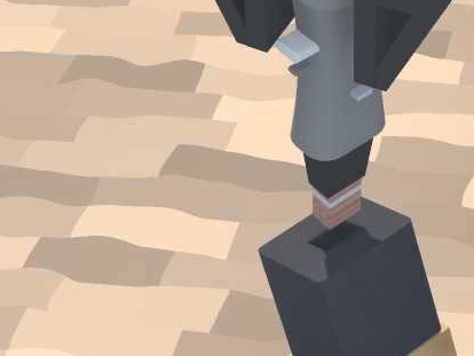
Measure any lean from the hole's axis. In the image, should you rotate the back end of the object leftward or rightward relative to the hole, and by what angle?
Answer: Leftward, 12°

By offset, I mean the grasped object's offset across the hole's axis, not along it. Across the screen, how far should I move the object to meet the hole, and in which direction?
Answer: 1.3 mm to the left

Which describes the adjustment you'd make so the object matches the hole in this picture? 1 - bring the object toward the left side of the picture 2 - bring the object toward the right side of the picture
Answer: 1

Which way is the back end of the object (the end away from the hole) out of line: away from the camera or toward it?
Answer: Toward it

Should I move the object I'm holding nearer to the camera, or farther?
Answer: I should move it nearer.

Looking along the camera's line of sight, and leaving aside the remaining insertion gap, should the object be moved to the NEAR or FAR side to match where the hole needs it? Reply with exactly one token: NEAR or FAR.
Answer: NEAR

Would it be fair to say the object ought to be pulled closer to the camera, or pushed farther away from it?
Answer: pulled
